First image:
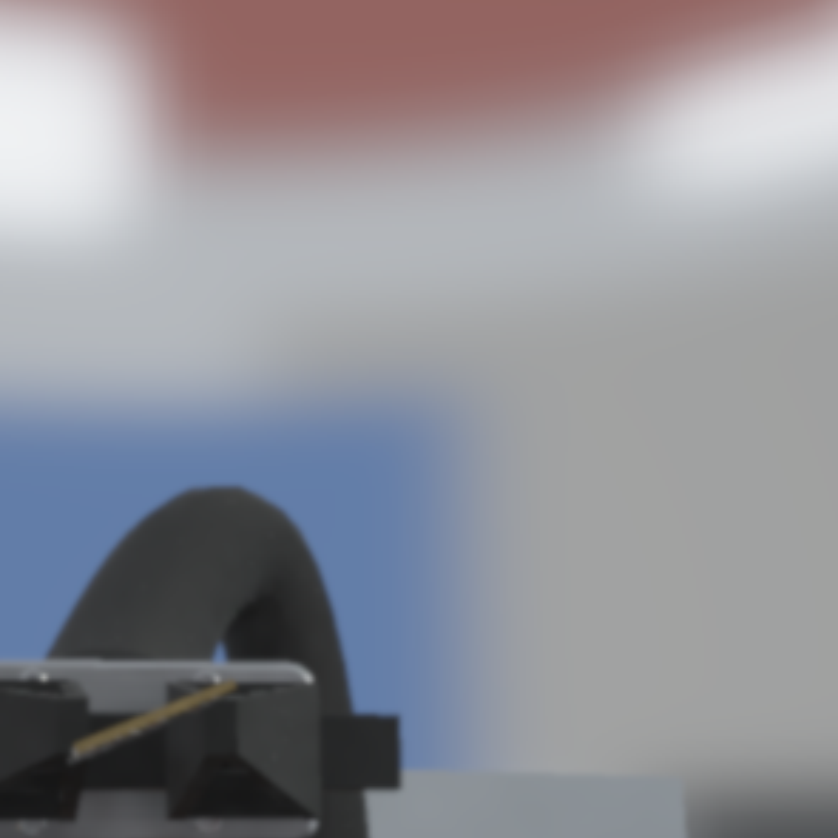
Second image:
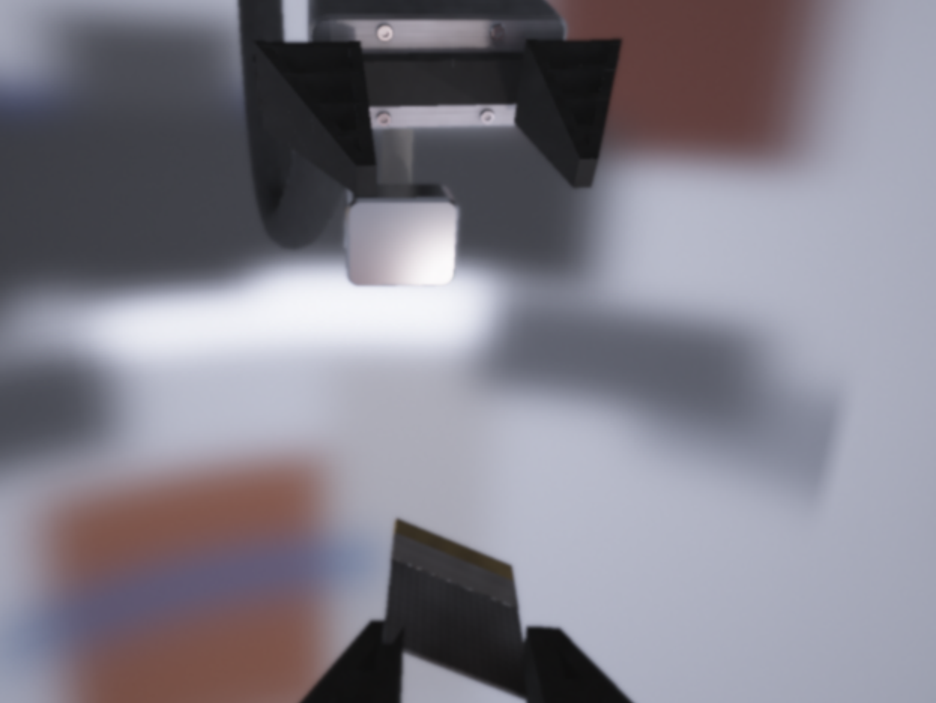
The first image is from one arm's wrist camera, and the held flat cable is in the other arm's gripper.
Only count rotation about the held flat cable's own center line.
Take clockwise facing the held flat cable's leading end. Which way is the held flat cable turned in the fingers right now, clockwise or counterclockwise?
counterclockwise
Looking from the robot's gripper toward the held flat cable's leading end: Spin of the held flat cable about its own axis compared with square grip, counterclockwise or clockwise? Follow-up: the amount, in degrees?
clockwise, 23°
